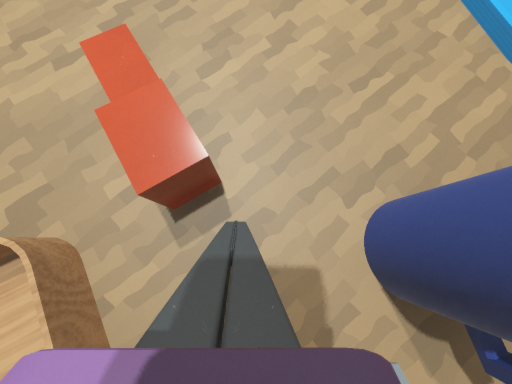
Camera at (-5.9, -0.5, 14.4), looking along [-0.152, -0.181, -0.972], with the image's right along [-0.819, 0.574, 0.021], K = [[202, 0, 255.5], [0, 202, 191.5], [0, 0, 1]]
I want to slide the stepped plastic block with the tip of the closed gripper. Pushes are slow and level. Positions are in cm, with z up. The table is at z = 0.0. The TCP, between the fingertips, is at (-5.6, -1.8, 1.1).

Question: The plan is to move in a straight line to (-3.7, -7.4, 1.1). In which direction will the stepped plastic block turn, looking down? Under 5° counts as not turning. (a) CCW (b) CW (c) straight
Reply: b
